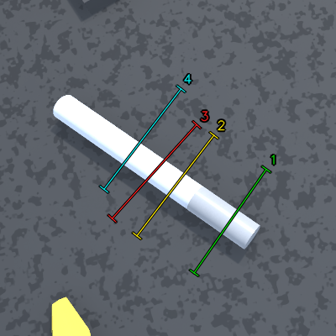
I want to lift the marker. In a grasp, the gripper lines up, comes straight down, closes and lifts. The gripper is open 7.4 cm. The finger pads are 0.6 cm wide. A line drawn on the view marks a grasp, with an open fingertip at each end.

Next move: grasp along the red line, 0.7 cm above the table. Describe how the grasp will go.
It's held firmly, and lifts cleanly.
